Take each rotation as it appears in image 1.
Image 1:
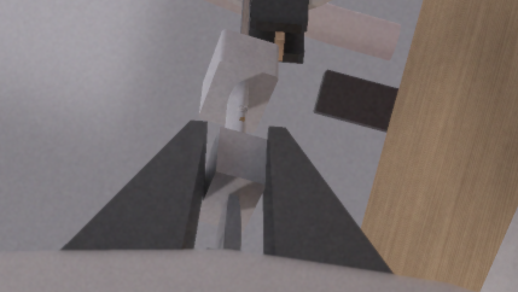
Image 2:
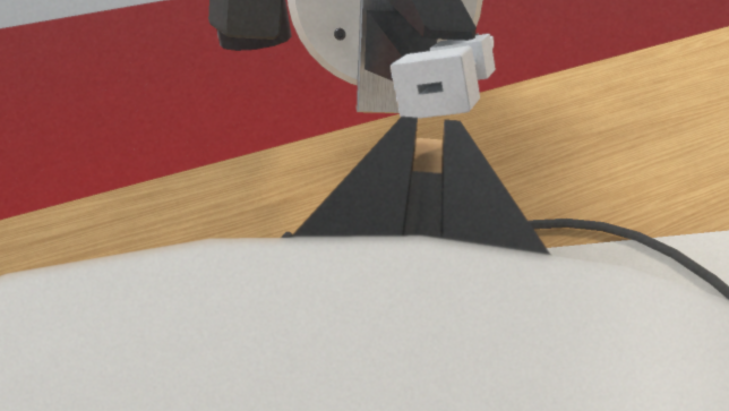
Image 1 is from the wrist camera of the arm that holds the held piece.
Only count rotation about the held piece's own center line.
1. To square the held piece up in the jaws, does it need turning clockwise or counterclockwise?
Counterclockwise

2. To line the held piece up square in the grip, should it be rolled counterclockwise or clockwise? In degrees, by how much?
Counterclockwise, 15°
